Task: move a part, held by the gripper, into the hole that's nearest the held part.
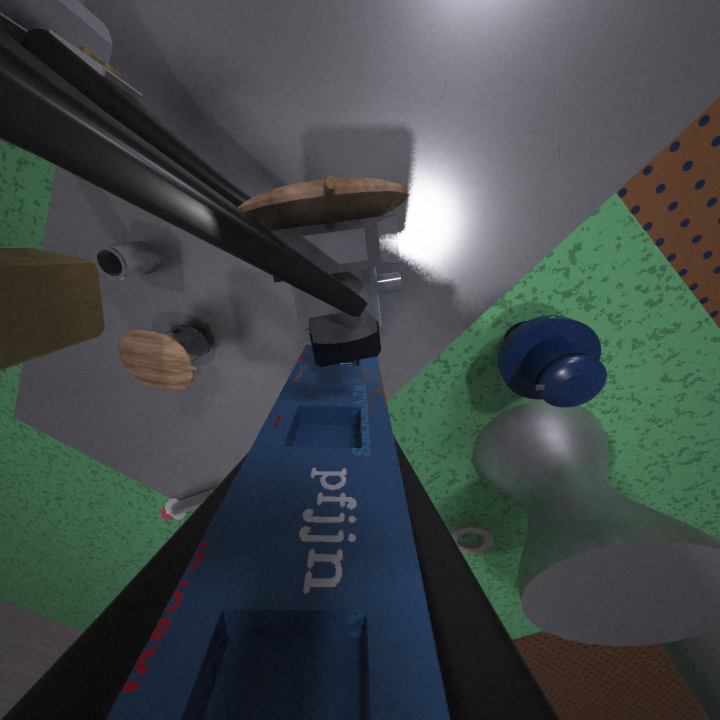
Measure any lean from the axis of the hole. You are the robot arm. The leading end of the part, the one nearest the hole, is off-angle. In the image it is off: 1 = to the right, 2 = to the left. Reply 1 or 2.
1
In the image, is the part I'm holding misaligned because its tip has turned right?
Yes
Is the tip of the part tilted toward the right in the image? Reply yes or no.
yes
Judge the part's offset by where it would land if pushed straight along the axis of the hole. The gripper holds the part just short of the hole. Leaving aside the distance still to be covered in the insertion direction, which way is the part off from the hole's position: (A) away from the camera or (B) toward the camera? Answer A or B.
A
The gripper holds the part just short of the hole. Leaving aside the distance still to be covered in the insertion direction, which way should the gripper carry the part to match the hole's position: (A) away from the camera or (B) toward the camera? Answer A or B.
B
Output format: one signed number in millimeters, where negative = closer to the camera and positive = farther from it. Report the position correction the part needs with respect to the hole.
-10
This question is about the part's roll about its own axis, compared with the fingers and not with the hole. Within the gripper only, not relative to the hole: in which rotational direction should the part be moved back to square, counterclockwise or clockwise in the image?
Clockwise
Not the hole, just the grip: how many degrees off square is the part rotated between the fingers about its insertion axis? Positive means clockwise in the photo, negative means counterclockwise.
-10°
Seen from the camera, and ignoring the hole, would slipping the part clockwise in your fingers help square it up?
Yes
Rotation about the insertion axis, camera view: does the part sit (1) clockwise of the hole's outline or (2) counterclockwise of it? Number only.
2
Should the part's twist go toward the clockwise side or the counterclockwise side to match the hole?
clockwise
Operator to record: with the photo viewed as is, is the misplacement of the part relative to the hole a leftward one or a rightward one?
Rightward
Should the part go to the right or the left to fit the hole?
It should go to the left.
